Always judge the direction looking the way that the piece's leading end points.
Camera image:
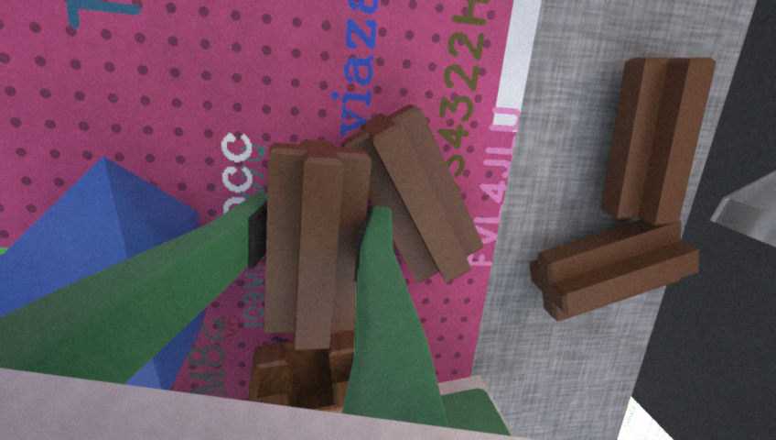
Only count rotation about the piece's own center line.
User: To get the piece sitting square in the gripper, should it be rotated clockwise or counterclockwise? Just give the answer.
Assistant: clockwise
